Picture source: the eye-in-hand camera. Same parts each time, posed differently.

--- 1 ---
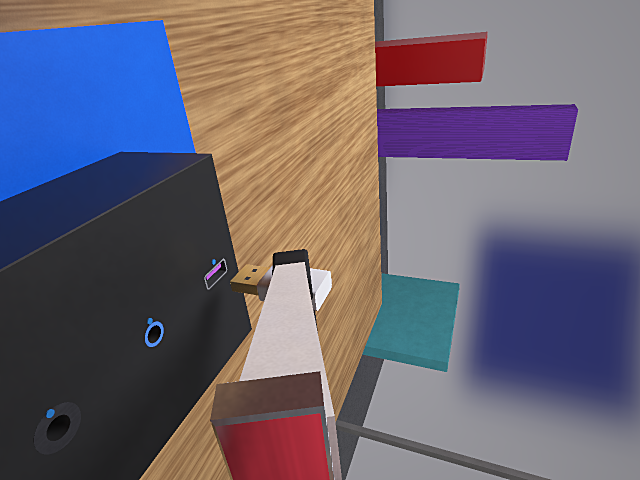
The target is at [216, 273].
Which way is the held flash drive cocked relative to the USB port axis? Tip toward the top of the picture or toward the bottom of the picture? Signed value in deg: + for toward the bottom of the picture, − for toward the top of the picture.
0

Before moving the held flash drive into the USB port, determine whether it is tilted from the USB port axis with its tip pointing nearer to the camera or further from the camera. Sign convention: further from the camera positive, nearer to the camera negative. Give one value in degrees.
0

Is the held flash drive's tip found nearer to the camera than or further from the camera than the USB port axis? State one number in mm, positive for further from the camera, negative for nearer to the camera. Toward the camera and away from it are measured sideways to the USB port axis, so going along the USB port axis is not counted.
0.0

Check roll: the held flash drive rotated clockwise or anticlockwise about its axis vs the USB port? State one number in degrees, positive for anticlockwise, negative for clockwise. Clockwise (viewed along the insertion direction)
0

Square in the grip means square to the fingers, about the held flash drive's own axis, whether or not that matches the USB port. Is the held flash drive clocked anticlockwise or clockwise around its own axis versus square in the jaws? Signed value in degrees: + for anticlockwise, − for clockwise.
0
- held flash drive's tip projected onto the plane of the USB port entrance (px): [216, 273]
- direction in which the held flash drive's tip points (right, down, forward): [-0.92, -0.10, 0.38]
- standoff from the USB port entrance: 10.3 mm

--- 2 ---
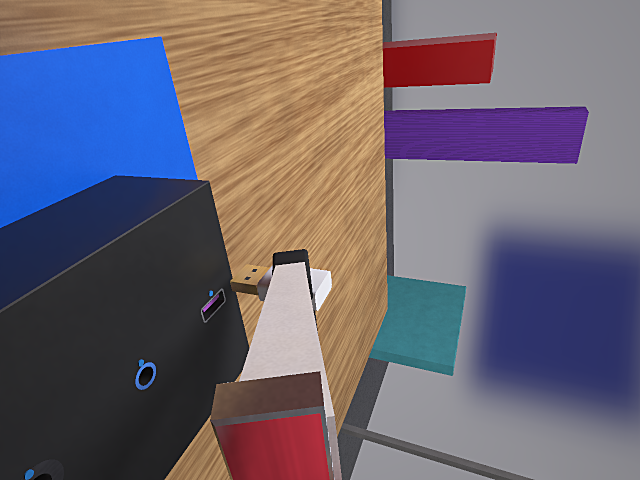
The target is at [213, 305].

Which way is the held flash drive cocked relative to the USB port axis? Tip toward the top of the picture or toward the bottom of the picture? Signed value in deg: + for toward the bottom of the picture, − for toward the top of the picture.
1

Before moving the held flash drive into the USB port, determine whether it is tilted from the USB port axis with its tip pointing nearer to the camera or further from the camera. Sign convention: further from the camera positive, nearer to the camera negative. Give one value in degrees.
-1

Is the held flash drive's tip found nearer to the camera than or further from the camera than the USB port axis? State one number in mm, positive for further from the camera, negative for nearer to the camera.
4.3

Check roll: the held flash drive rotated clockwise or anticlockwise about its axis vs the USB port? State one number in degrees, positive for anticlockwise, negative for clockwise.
0

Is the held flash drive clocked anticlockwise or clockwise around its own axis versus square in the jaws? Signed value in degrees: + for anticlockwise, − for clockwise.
0
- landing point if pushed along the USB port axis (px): [226, 275]
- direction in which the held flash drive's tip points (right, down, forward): [-0.92, -0.10, 0.38]
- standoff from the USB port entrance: 5.5 mm

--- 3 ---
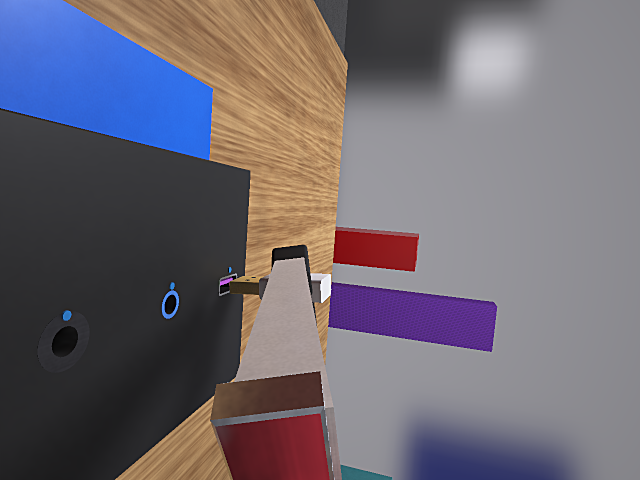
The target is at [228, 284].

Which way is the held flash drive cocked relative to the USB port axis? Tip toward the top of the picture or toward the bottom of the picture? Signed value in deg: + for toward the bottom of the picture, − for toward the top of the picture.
5

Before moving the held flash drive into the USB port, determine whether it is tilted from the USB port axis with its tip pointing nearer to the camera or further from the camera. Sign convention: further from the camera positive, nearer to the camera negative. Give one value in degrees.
1

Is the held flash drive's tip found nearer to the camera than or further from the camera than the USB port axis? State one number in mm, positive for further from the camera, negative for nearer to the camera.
1.6

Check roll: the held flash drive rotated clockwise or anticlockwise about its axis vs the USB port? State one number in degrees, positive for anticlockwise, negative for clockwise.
1

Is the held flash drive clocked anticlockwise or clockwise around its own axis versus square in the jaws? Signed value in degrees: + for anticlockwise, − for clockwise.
-24
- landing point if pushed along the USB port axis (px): [230, 283]
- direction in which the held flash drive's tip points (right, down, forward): [-0.96, -0.01, 0.27]
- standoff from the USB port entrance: 2.5 mm

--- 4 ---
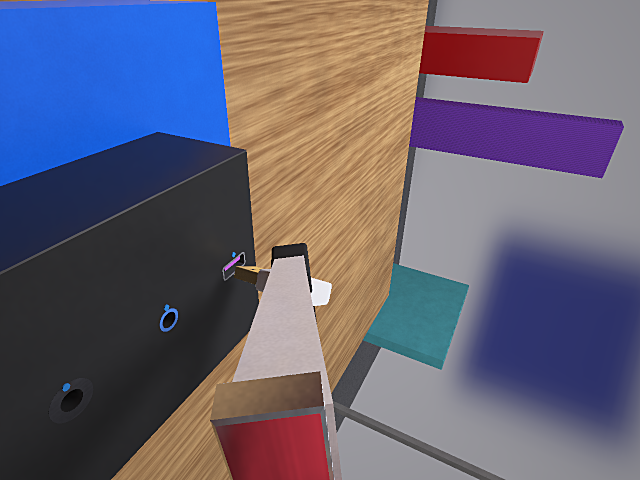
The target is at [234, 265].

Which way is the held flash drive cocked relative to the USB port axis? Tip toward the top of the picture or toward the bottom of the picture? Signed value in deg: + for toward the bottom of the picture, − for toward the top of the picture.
2

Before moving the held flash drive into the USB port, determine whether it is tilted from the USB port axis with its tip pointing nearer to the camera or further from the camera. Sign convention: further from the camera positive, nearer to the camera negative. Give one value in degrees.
9

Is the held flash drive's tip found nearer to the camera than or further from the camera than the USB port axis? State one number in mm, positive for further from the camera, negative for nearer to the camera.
-1.5

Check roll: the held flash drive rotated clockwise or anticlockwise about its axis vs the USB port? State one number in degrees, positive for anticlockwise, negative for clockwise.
-31

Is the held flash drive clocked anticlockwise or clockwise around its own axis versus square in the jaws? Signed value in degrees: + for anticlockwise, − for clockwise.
-32
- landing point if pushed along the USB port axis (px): [231, 267]
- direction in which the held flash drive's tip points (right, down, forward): [-0.83, -0.19, 0.53]
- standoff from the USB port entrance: 6.4 mm

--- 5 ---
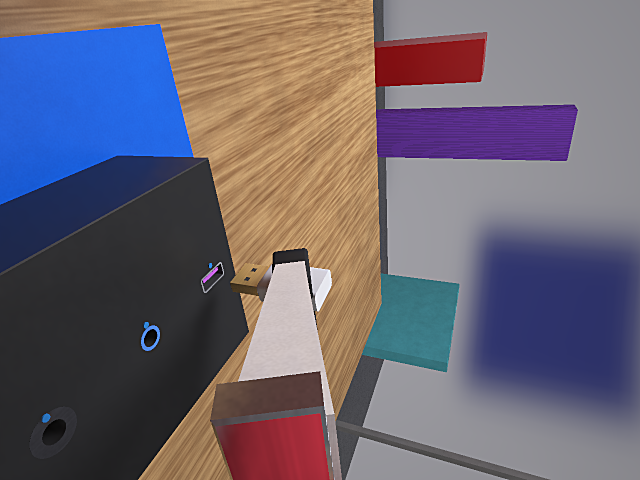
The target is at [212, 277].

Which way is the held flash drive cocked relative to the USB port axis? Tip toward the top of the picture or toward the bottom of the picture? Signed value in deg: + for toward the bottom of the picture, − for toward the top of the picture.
0

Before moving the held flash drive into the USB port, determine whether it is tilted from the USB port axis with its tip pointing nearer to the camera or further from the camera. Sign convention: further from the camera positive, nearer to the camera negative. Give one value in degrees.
0

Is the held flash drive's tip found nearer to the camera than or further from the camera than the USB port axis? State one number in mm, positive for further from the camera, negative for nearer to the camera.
-0.3

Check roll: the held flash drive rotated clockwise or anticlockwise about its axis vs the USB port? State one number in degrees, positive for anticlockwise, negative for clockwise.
6

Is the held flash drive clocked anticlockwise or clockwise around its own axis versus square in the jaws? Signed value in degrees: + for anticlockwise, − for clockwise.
6
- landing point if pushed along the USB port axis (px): [213, 273]
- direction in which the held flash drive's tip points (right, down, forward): [-0.92, -0.10, 0.38]
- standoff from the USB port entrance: 11.7 mm

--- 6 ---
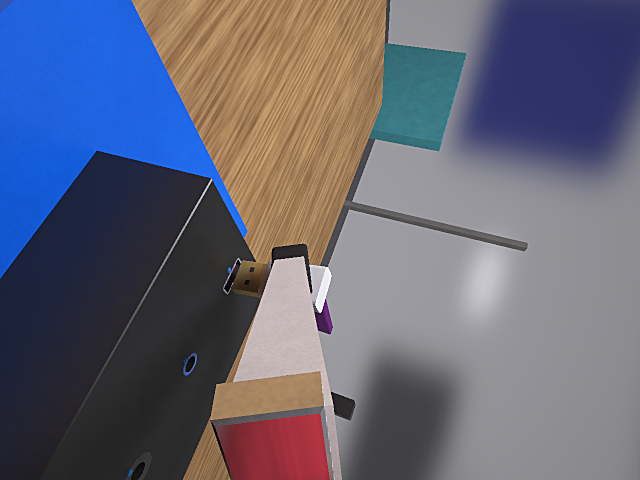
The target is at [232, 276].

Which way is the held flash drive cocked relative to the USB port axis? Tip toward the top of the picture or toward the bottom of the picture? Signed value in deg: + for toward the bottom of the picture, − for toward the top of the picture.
7

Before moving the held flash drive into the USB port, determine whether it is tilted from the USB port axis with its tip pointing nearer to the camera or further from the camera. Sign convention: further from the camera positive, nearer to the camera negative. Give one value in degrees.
8

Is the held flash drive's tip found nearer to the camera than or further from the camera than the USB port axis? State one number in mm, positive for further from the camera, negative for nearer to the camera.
-2.8

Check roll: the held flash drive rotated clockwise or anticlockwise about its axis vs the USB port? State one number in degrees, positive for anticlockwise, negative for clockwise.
-1

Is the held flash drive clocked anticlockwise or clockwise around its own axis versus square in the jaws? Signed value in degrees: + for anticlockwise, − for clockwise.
29
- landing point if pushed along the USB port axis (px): [230, 274]
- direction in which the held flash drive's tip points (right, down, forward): [-0.92, -0.10, 0.38]
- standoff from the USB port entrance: 3.7 mm

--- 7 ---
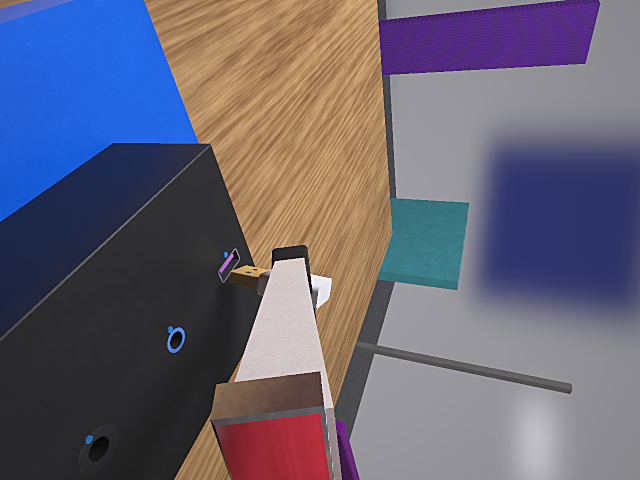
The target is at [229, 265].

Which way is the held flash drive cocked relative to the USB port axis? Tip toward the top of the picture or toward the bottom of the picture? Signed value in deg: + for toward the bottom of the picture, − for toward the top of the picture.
-4

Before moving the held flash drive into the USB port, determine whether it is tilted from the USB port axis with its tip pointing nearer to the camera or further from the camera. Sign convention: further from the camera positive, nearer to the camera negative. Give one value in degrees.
-4

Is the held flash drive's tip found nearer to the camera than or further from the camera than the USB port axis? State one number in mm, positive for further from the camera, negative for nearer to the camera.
-0.4

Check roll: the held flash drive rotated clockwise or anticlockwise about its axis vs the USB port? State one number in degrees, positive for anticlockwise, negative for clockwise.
-34

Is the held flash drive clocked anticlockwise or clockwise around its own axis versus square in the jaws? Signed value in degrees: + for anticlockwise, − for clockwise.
-22
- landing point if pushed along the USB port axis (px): [227, 272]
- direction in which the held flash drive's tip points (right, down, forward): [-0.93, -0.17, 0.31]
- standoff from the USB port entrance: 4.5 mm

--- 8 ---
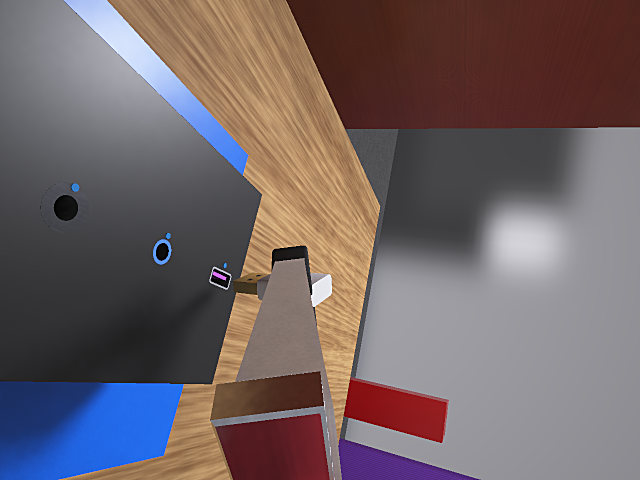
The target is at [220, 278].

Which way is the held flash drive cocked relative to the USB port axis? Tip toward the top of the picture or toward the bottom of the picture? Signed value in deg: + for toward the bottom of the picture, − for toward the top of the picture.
3

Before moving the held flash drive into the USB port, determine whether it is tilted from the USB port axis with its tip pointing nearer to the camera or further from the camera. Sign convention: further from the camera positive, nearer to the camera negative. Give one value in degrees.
8

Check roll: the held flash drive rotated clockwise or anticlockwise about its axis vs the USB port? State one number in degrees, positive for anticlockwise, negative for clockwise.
31

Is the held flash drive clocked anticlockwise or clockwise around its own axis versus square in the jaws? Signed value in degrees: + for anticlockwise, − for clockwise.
-16
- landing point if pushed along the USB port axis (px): [220, 278]
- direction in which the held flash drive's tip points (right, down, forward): [-0.87, -0.03, 0.49]
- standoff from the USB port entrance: 10.2 mm
